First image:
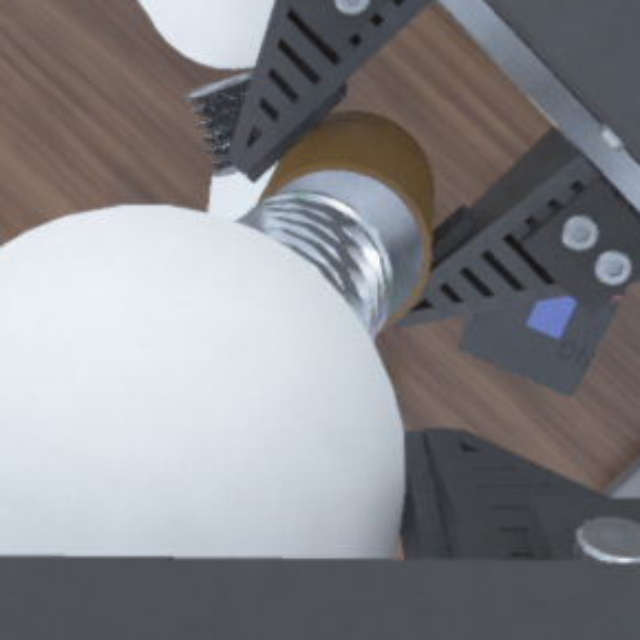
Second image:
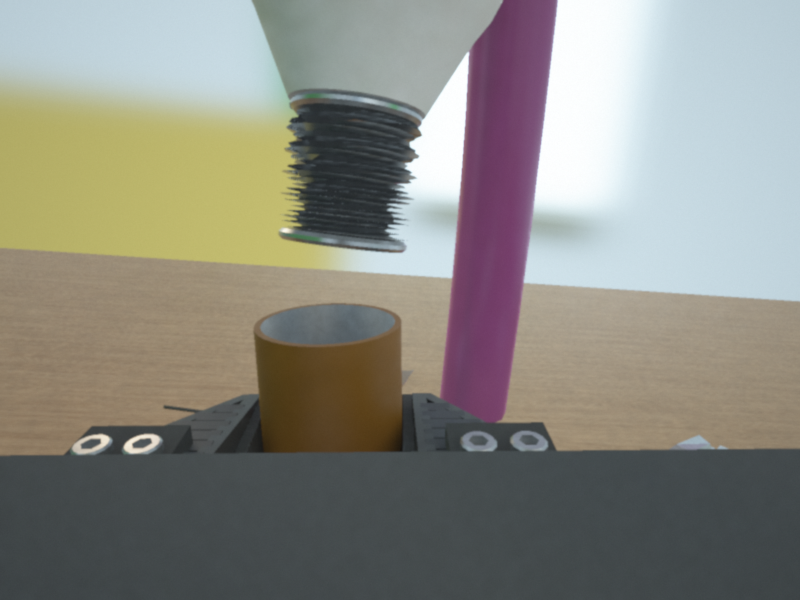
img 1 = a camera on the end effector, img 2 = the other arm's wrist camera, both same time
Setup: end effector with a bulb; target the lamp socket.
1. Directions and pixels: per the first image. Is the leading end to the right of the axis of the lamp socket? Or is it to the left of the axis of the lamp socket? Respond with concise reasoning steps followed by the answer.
Leading end at (310, 272), lamp socket at (336, 252)
Gap along the axis ≈ 15.7 mm
Pushed straight in, it lands at (321, 236)
Its miss has a component of 18.4 px left
Scale that way ≈ 6.35 px/mm
Offset = 18.4 / 6.35 = 2.9 mm
Final answer: Left

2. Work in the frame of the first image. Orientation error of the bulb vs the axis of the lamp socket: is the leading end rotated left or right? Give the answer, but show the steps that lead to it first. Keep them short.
Leading end at (310, 272)
50 mm back along its center line: (173, 430)
If it were straight, that would be at (255, 443)
The difference has a component of 83.3 px left
At about 9.46 px/mm, that's 83.3 / 9.46 = 8.8 mm
Its back end leans asin(8.8 / 50) = 10° that way, so its leading end points right
Final answer: Right

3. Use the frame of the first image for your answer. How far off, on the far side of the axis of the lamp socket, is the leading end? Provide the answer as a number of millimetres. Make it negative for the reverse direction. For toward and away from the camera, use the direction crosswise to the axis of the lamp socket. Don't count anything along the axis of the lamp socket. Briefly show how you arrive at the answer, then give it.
The first image: leading end at (310, 272), lamp socket at (336, 252)
The second image: leading end at (342, 245), lamp socket at (328, 322)
Let g be the gap along the axis, d the offset away from the first image's camera, and s the offset to the right in the first image
s ≈ -2.9 mm
In the first image it looks 3.8 mm out along the axis: 0.35 g + 0.93 d + 0.02 s = 3.8
In the second image it looks 14.9 mm out along the axis: 0.96 g + 0.27 d - 0.11 s = 14.9
Solving: g = 15.7 mm, d = -1.8 mm
Final answer: -1.8
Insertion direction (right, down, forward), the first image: [0.15, -0.30, 0.94]
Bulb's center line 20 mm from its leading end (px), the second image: (354, 140)
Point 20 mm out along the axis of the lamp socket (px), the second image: (324, 223)
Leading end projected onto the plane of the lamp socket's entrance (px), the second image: (345, 322)
